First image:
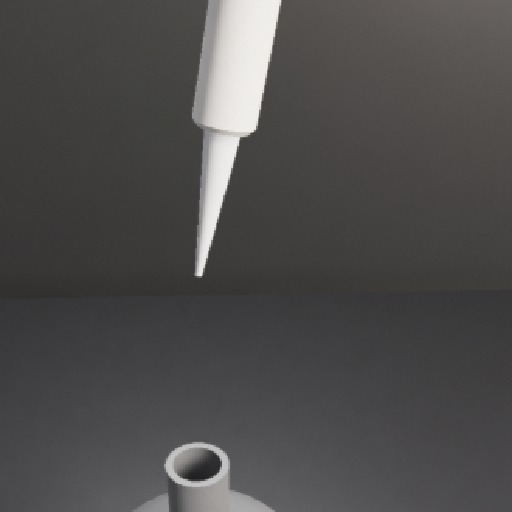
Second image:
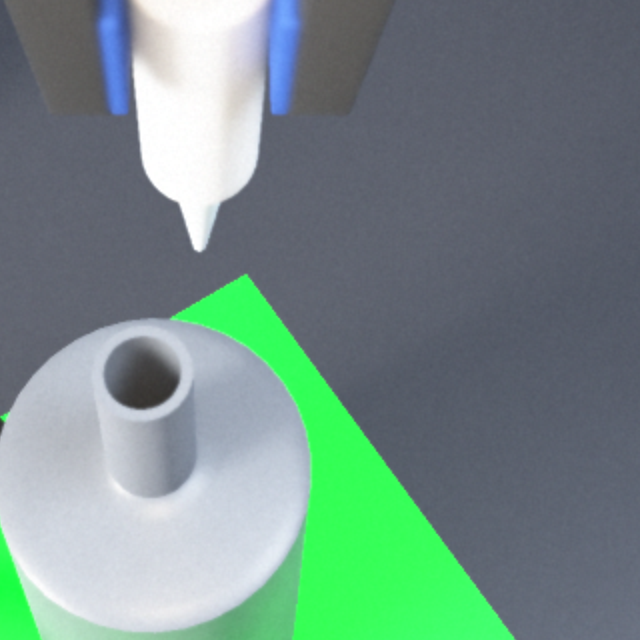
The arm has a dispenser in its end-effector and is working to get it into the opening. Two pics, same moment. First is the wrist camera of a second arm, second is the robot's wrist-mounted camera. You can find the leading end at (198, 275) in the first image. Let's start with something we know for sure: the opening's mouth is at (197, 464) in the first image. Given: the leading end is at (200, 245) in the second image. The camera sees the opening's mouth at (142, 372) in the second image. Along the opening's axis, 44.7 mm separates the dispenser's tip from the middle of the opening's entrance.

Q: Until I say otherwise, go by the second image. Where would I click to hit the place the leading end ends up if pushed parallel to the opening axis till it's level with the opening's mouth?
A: (205, 399)
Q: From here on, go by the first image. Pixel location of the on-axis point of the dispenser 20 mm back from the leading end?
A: (214, 179)
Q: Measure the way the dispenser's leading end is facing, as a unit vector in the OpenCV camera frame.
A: [-0.17, 0.82, 0.55]
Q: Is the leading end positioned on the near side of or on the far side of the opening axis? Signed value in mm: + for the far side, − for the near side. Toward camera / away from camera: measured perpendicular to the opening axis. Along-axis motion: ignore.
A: 10.2
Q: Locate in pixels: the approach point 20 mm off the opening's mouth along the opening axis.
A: (194, 398)
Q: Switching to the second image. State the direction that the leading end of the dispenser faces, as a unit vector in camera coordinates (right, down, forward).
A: [0.00, 0.49, 0.87]
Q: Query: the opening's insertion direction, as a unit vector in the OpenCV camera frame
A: [0.02, 0.66, 0.76]
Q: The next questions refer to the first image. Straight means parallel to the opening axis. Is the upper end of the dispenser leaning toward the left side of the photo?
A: No
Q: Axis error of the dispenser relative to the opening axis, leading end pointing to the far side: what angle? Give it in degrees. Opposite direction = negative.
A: -4
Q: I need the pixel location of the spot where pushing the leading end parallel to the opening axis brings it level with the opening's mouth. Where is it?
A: (204, 435)
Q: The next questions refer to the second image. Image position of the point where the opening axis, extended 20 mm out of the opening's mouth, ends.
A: (135, 309)
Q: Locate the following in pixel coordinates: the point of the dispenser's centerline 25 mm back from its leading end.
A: (200, 170)
